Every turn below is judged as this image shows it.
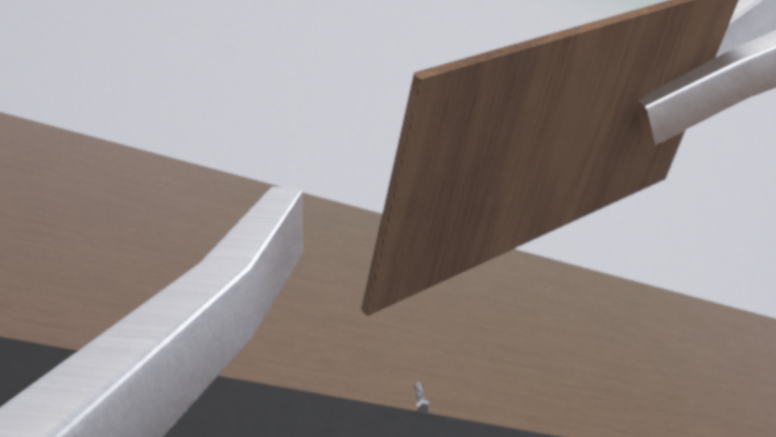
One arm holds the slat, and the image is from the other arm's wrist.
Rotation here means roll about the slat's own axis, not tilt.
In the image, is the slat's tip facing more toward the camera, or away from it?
Toward
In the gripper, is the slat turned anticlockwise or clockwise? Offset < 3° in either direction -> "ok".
Clockwise
